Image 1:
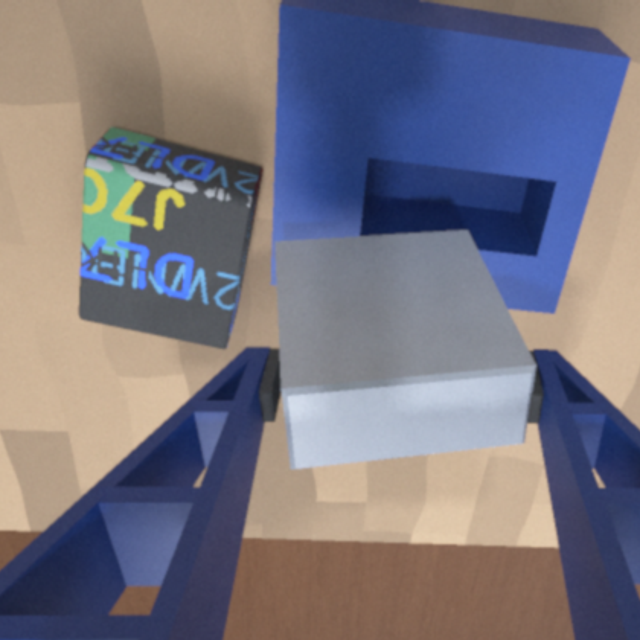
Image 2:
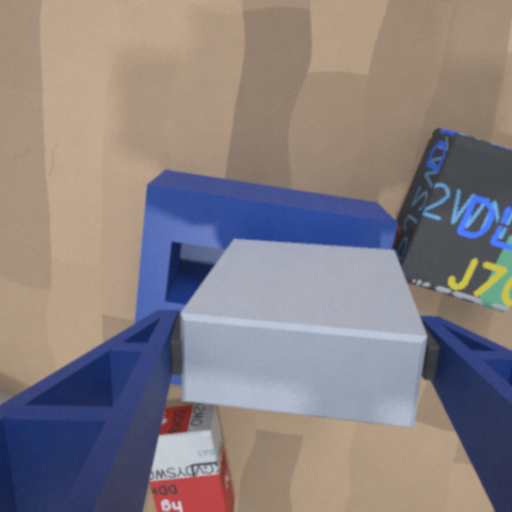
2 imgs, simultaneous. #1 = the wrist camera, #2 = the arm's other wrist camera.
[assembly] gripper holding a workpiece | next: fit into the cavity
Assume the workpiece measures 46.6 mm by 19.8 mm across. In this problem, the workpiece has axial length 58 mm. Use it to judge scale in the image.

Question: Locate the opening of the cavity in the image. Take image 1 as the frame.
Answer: (456, 209)
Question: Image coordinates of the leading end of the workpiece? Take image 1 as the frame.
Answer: (373, 269)
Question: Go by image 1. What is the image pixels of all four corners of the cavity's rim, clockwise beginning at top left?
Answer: (367, 157), (556, 181), (536, 256), (359, 236)
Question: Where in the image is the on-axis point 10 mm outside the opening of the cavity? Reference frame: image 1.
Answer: (460, 226)
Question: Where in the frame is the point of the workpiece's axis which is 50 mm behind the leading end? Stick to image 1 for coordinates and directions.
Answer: (405, 395)
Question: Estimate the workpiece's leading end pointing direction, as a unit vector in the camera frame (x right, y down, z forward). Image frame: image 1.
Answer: [-0.19, -0.59, 0.78]
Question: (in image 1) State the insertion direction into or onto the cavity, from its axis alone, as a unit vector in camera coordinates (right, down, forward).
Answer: [-0.06, -0.59, 0.81]
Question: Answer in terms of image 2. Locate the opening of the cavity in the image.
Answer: (239, 282)
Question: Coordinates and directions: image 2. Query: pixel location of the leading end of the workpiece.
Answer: (310, 275)
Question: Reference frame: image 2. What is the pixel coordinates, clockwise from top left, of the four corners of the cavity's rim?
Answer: (171, 241), (317, 263), (305, 322), (164, 301)
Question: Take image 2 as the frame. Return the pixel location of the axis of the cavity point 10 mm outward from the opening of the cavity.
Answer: (238, 294)
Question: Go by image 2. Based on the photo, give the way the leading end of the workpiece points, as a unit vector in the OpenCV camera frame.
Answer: [0.16, -0.29, 0.94]
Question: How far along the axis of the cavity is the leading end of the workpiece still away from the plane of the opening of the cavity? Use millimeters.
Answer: 15 mm
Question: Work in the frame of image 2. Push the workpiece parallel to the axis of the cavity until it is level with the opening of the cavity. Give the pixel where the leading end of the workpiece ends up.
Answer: (306, 259)
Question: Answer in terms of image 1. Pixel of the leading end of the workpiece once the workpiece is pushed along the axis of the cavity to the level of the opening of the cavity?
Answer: (373, 241)
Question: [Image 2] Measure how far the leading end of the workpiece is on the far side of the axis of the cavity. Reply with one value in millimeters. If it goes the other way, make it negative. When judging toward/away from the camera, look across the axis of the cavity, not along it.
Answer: -8
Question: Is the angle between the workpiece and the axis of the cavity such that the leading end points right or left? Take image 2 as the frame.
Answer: right
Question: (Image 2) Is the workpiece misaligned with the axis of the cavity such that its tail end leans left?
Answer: yes
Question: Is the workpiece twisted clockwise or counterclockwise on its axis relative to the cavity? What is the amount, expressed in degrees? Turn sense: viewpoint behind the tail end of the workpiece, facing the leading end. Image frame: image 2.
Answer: counterclockwise, 7 degrees
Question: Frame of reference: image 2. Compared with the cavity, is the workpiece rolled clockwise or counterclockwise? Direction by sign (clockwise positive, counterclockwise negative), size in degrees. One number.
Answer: -7
